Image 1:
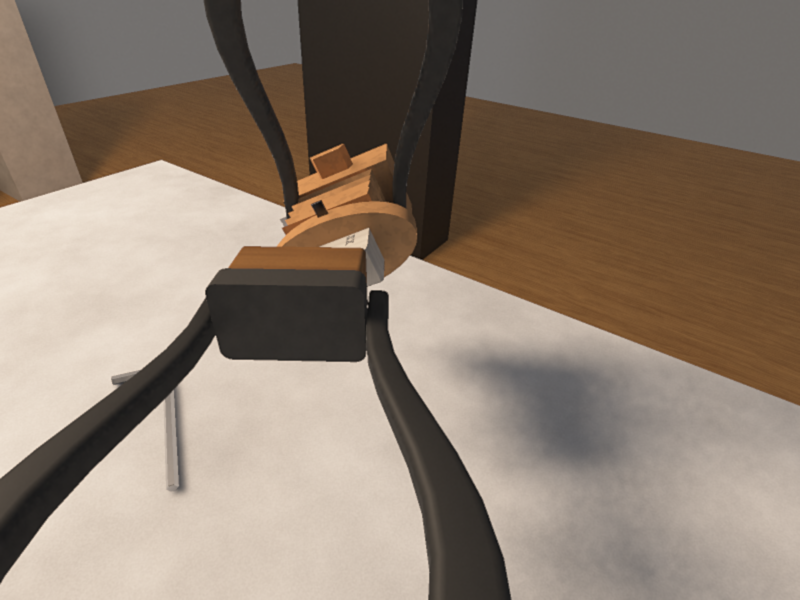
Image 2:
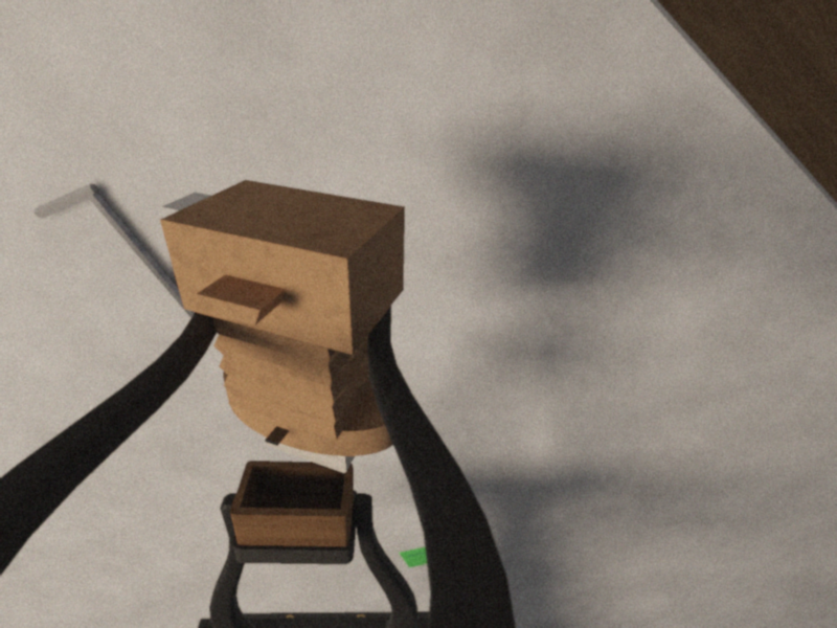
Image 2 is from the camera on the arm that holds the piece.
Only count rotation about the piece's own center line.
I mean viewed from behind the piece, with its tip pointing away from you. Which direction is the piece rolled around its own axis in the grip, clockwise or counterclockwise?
clockwise
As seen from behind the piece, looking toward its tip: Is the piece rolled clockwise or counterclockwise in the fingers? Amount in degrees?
clockwise, 22 degrees
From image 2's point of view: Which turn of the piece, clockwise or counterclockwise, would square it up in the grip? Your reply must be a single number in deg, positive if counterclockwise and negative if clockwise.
22
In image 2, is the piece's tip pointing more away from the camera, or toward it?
away
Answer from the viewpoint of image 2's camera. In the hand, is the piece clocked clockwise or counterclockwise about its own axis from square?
clockwise
